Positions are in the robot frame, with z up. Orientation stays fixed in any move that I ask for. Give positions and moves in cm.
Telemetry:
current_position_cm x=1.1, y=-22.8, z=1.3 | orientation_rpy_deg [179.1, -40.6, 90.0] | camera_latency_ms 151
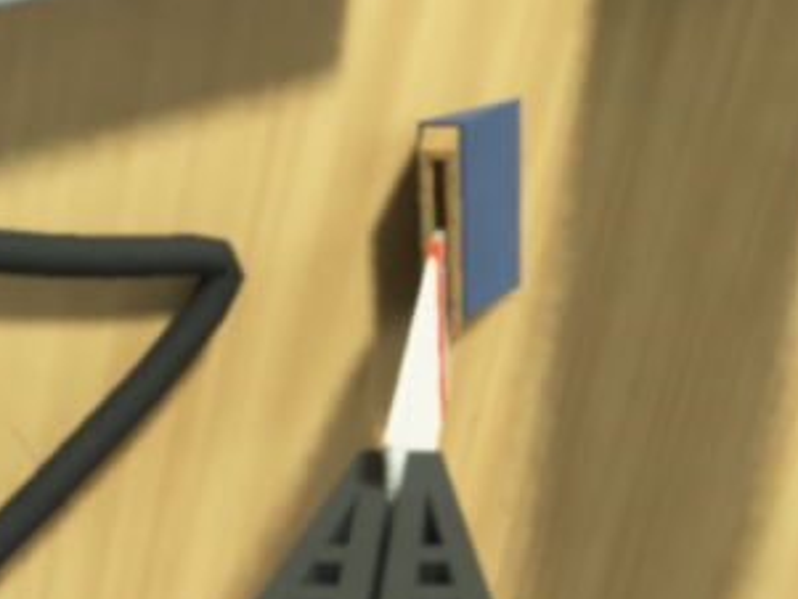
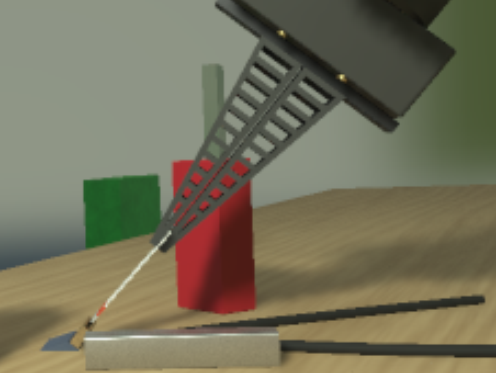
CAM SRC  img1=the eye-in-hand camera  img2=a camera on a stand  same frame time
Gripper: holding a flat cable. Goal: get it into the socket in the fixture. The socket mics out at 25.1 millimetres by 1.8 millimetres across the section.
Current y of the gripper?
-22.8 cm
